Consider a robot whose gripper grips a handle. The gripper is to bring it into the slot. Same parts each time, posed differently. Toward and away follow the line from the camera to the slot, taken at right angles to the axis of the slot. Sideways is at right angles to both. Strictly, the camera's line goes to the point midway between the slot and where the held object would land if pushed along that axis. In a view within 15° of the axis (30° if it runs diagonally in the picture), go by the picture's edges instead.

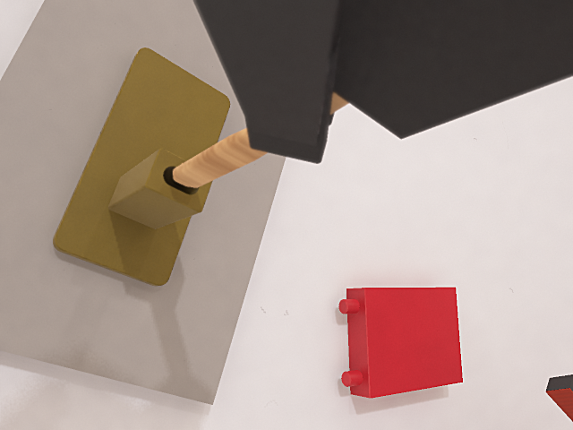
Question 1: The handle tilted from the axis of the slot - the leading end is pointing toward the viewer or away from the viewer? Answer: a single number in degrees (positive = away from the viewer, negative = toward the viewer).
0

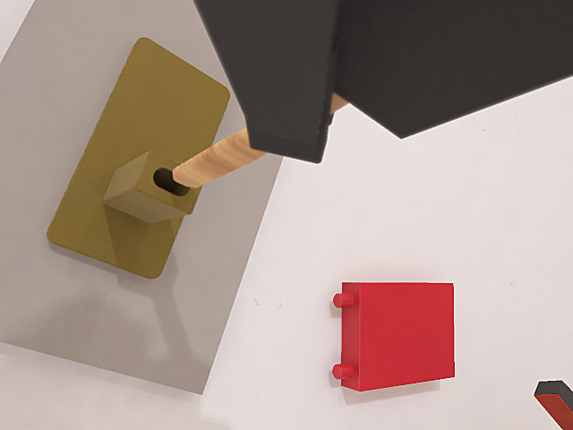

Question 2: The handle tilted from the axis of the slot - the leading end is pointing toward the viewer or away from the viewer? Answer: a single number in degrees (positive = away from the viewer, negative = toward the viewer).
-3
